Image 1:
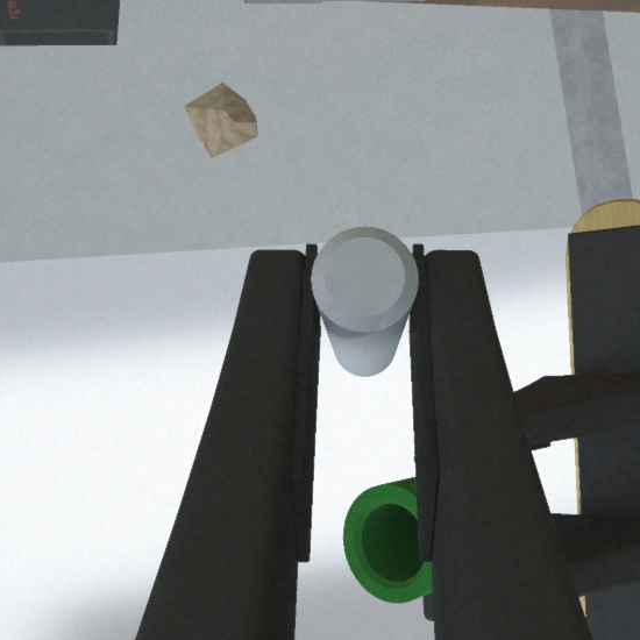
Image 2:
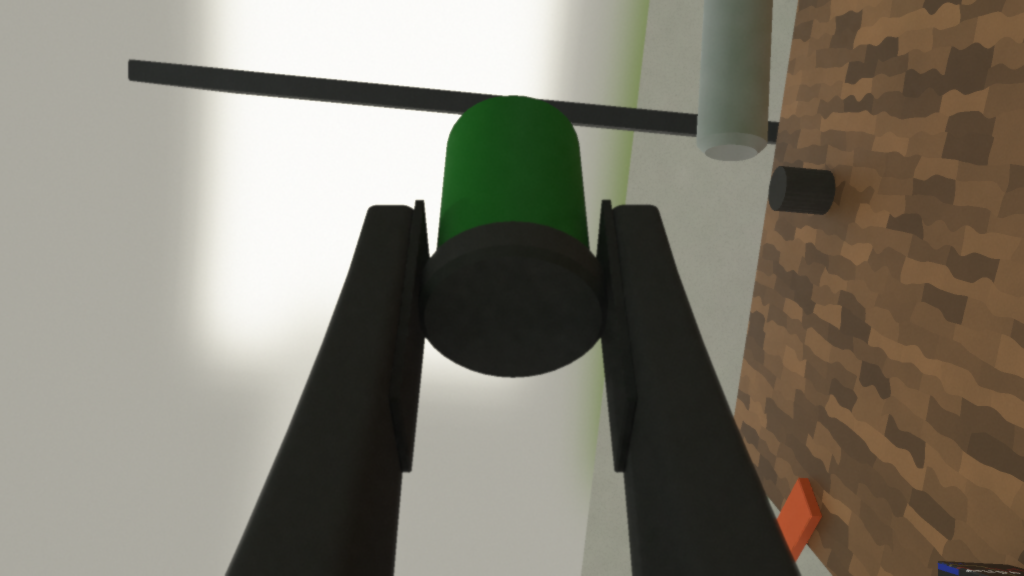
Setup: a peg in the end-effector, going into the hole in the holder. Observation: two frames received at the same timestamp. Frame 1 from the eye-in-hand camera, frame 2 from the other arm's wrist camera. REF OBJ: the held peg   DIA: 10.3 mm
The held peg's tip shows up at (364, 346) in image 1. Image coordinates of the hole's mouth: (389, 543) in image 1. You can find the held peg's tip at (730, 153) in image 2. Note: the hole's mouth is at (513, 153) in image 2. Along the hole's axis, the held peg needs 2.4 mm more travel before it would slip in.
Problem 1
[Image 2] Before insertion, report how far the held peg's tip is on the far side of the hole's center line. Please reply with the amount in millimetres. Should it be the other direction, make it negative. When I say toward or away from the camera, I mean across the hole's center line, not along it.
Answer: 9
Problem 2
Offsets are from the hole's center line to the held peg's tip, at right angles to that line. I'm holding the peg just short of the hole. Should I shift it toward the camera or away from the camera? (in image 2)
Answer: I should shift it toward the camera.
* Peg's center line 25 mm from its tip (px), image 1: (364, 328)
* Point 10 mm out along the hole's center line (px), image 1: (353, 555)
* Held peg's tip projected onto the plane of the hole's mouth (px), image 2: (734, 162)
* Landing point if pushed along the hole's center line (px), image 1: (373, 346)
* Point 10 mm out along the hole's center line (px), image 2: (513, 115)
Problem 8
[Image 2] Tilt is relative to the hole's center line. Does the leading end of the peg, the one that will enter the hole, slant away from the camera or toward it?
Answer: away
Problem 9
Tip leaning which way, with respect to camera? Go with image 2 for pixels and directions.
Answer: Away from the camera.
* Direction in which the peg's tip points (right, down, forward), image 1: [-0.03, 0.11, 0.99]
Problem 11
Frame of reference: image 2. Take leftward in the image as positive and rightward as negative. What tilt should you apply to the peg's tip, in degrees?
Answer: -12.5°
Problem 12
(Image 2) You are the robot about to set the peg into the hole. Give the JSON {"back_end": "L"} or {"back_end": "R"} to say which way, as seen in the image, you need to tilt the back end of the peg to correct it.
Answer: {"back_end": "L"}
